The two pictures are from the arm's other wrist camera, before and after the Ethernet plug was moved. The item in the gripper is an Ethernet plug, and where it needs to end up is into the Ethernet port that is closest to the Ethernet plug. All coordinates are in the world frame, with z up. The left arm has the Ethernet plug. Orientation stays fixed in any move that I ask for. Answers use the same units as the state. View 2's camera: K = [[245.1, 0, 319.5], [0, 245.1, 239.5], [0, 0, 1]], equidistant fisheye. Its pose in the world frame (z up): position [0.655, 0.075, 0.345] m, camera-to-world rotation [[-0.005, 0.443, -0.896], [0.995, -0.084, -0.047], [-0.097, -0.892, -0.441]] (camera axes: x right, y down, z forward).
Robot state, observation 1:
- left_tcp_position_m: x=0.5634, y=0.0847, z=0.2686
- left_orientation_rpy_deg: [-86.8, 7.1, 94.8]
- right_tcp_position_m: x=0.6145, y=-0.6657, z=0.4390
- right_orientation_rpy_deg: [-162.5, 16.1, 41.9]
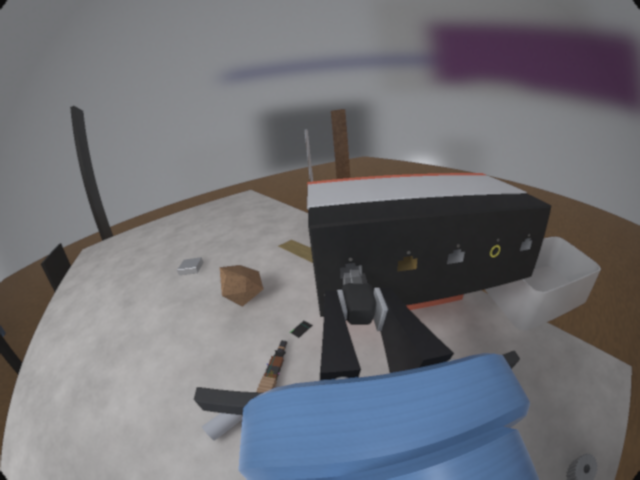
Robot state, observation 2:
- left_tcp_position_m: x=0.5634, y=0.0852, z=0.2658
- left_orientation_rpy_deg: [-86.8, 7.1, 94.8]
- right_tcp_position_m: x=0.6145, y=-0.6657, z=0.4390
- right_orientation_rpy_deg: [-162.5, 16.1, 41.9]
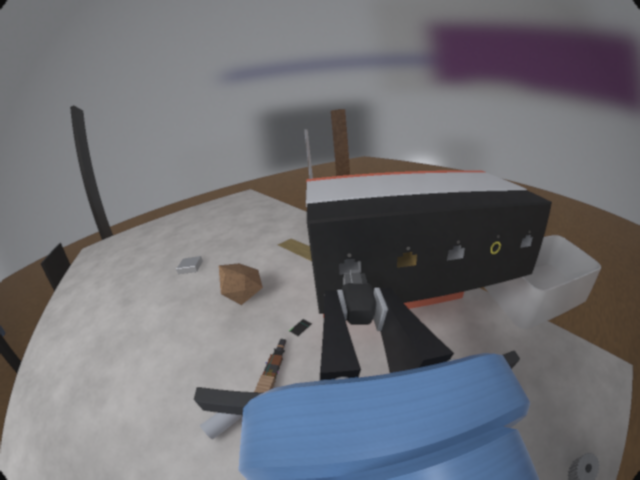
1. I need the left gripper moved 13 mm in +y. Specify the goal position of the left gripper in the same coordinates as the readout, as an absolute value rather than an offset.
x=0.5634, y=0.0982, z=0.2658
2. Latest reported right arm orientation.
[-162.5, 16.1, 41.9]
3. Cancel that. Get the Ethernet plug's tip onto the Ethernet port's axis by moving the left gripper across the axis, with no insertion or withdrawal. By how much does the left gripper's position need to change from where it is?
x=0.0001, y=-0.0014, z=0.0034
